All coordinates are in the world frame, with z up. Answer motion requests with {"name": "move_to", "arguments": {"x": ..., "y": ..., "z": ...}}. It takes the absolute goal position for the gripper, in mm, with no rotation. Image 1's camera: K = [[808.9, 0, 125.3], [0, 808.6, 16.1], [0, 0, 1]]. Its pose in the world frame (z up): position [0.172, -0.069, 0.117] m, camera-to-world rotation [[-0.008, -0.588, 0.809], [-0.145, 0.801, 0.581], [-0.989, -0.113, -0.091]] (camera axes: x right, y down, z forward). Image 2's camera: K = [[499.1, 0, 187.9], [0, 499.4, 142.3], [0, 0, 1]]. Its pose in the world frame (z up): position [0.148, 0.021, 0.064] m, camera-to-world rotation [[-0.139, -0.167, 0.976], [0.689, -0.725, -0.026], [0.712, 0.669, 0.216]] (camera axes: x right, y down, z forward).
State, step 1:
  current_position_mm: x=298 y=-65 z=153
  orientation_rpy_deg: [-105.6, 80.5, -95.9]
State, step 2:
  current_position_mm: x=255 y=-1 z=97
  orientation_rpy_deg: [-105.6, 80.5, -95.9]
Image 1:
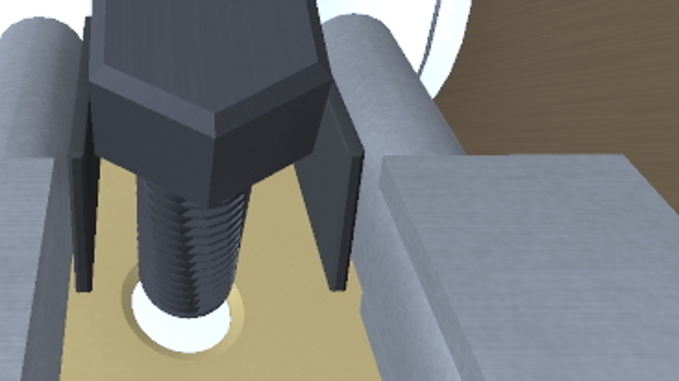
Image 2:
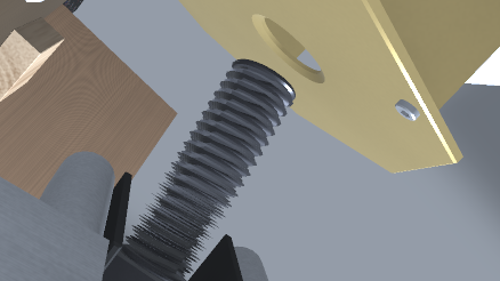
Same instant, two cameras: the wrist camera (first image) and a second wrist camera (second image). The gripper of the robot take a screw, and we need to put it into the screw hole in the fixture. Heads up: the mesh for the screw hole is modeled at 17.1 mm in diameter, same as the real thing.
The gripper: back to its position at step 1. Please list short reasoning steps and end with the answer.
Now at x=255 y=-1 z=97
Move by x=43 y=-64 z=56
x: 255 + 43 = 298
y: -1 - 64 = -65
z: 97 + 56 = 153
Answer: {"name": "move_to", "arguments": {"x": 298, "y": -65, "z": 153}}
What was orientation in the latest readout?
[-105.6, 80.5, -95.9]
